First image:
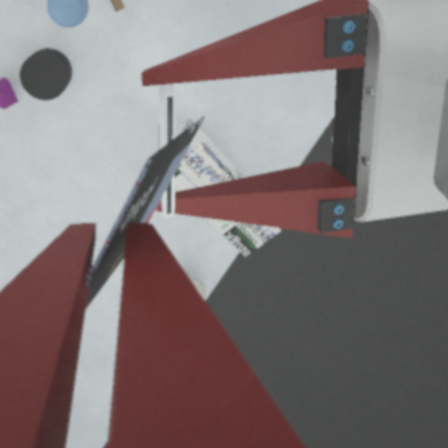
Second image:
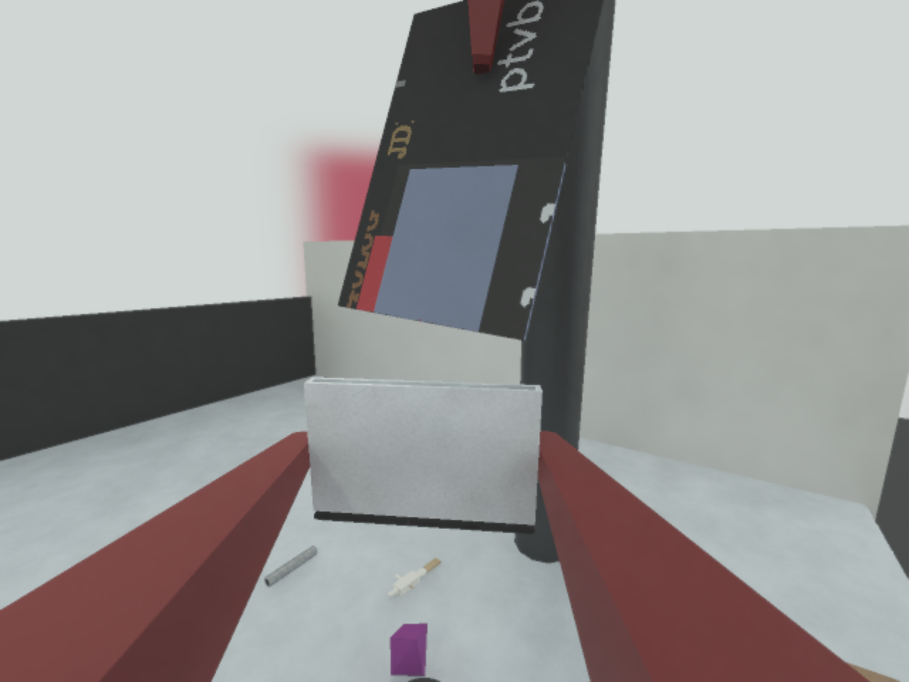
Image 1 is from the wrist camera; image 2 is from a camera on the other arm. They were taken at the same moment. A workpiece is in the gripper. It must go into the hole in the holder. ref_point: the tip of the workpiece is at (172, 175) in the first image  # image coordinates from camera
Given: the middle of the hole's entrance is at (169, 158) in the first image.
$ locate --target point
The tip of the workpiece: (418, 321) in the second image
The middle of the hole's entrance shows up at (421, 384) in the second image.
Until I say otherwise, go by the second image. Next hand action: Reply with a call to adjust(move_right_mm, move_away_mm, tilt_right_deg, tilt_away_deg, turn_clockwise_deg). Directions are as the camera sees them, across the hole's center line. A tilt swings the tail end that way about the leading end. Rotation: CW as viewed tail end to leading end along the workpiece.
adjust(0.6, -0.1, -14, -15, -26)

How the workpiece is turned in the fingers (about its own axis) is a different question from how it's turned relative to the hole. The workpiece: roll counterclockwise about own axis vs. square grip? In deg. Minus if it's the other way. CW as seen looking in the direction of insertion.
-27
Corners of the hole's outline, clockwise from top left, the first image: (167, 96), (173, 96), (171, 214), (166, 214)
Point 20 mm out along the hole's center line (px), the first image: (173, 178)
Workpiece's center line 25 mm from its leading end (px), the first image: (158, 191)
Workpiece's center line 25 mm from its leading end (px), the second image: (443, 221)
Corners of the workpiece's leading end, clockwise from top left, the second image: (340, 306), (517, 339), (518, 340), (343, 307)
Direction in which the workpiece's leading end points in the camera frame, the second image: [-0.24, 0.97, -0.06]
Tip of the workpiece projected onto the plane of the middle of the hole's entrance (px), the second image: (419, 384)
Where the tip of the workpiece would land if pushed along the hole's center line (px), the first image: (169, 159)

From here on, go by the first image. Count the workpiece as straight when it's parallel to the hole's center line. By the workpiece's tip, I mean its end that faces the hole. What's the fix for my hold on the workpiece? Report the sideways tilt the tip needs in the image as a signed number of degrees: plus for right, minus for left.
-14°

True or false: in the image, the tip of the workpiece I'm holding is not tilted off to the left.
True
